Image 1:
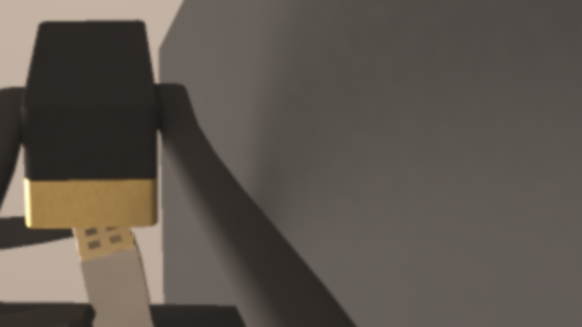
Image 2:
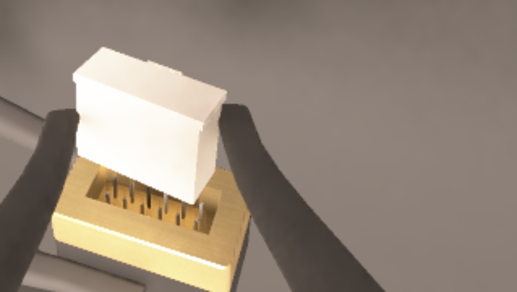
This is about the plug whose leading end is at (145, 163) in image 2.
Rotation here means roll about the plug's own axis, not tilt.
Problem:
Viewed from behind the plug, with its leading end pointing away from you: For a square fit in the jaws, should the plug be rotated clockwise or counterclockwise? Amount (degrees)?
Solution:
30° counterclockwise
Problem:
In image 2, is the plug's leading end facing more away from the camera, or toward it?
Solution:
Away
